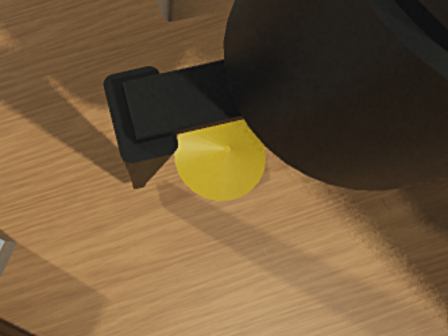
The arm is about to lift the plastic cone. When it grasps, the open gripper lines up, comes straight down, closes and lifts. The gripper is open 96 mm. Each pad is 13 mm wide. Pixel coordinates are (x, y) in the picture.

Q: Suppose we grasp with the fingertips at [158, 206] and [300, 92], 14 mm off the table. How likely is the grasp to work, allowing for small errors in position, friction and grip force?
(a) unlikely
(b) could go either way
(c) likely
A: a
